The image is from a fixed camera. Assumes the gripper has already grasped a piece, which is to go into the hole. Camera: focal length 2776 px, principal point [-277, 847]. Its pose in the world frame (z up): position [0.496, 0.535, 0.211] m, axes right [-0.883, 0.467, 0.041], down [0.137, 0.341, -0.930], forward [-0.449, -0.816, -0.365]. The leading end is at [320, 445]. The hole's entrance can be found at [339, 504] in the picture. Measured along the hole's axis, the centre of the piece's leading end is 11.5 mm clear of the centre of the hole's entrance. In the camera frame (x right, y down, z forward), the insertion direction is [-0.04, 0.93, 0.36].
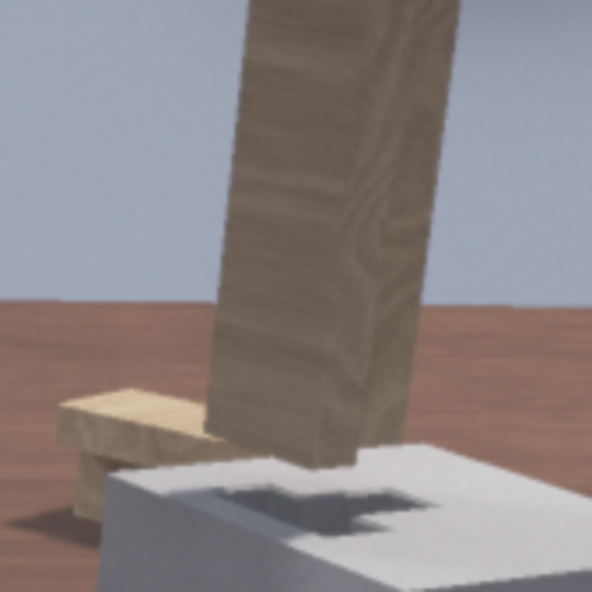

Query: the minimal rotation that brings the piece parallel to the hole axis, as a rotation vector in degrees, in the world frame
[0, 0, 0]

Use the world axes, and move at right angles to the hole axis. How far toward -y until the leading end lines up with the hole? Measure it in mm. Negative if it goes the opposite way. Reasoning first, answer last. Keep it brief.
Move to the right ≈ 5.3 mm, along [-0.75, 0.66, 0.00]
Move away from the viewer ≈ -4.2 mm, along [-0.66, -0.75, 0.00]
y: 5.3 × 0.66 + -4.2 × -0.75 = 6.6 mm
So: -6.6

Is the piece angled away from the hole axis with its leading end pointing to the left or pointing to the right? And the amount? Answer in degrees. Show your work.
Leading end at [320, 445]
50 mm back along its center line: [349, 210]
If it were straight, that would be at [349, 210]
The difference has a component of 0.0 px to the right
At about 4.89 px/mm, that's 0.0 / 4.89 = 0.0 mm
Its top leans asin(0.0 / 50) = 0° that way
So: 0 degrees

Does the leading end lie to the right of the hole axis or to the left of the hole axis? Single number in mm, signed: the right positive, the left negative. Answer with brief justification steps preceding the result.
Leading end at [320, 445], hole at [339, 504]
Gap along the axis ≈ 11.5 mm
Pushed straight in, it lands at [314, 497]
Its miss has a component of 25.3 px to the left
Scale that way ≈ 4.72 px/mm
Offset = 25.3 / 4.72 = 5.4 mm
So: -5.4

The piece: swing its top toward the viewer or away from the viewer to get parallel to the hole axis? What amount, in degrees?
0 degrees

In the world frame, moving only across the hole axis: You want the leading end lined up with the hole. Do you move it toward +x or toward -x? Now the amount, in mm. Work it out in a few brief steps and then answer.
Move to the right ≈ 5.3 mm, along [-0.75, 0.66, 0.00]
Move away from the viewer ≈ -4.2 mm, along [-0.66, -0.75, 0.00]
x: 5.3 × -0.75 + -4.2 × -0.66 = -1.2 mm
So: -x, 1.2 mm

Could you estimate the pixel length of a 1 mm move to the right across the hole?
4.7

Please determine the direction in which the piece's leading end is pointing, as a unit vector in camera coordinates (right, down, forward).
[-0.04, 0.93, 0.36]
